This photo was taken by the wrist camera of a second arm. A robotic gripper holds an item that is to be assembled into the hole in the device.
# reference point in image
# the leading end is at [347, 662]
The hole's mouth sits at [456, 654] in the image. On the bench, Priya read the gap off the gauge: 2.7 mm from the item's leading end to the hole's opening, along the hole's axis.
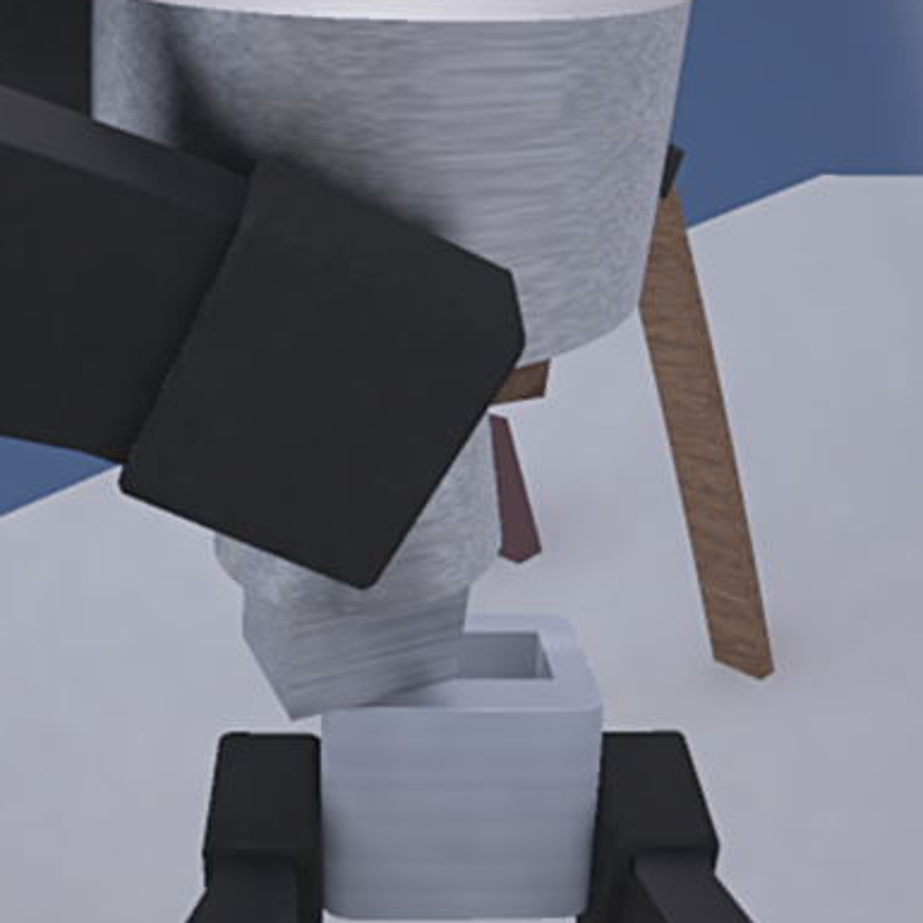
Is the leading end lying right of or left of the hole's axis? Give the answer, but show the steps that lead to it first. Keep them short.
Leading end at [347, 662], hole at [456, 654]
Gap along the axis ≈ 2.7 mm
Pushed straight in, it lands at [347, 689]
Its miss has a component of 108.6 px left
Scale that way ≈ 10.29 px/mm
Offset = 108.6 / 10.29 = 10.6 mm
So: left

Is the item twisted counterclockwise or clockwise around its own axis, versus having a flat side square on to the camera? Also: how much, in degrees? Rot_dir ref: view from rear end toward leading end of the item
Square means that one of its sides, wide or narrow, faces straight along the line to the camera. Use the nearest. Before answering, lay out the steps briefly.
Across its leading end, its midline runs from [268, 681] to [422, 643]
Square to the camera, that would run from [263, 653] to [431, 670]
So it's rolled about 28° counterclockwise
So: counterclockwise, 28 degrees

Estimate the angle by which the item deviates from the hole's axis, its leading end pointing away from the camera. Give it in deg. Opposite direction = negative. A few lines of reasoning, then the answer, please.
If it were straight, the item would be seen about 69° from end-on
It's seen about 49° from end-on
Its rear end leans 69 - 49 = 20° toward the camera, so its leading end points away from the camera
So: 20

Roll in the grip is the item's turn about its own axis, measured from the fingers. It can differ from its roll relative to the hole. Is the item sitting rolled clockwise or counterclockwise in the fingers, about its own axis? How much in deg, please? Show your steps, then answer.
Across its leading end, its midline runs from [268, 681] to [422, 643]
Square in the fingers, that would run from [263, 656] to [431, 667]
So it's rolled about 25° counterclockwise
So: counterclockwise, 25 degrees

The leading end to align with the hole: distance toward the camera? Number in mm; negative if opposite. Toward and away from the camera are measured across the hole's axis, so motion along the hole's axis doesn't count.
-9.5

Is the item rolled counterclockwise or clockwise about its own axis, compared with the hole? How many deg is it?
counterclockwise, 25 degrees

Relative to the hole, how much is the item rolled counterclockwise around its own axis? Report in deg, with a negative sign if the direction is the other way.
25
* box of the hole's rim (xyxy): [365, 631, 555, 679]
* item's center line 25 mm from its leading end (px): [369, 434]
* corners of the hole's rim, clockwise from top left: [365, 631], [537, 631], [555, 679], [366, 679]
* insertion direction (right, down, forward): [0.00, 0.97, 0.23]
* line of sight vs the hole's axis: 69 degrees
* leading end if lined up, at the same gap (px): [457, 629]
